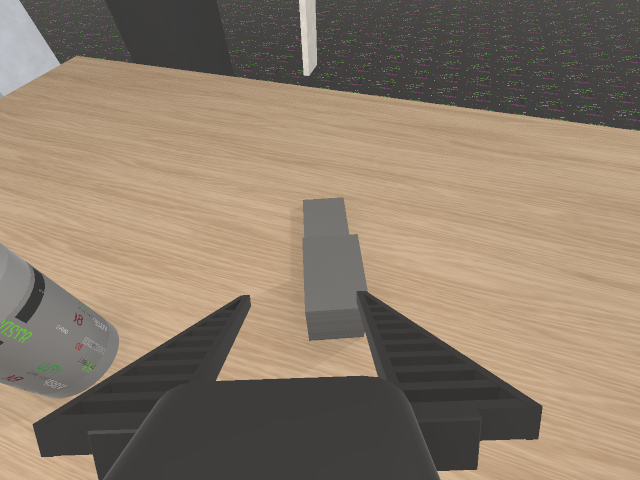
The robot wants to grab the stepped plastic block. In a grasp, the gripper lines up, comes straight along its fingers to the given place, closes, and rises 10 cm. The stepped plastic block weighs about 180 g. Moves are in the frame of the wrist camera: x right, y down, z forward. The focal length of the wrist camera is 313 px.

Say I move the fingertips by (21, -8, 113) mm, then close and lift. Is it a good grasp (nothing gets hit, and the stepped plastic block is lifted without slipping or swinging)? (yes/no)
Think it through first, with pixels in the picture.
Open fingertips: (302, 267) and (365, 265)
Their height above the table: 22 mm
Way in: clear.
The fingers overlap it by 57 mm from their tips.
Width at the pads: 46 mm
Once gripped, the pads press on it head-on.
Weight: about 180 g
Center of mass: (331, 275)
The pads can hold that.
Answer: yes

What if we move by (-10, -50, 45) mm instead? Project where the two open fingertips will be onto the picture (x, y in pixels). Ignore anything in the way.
(250, 213) and (333, 210)

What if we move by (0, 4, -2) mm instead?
(249, 309) and (357, 305)

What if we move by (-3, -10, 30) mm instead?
(256, 275) and (346, 272)
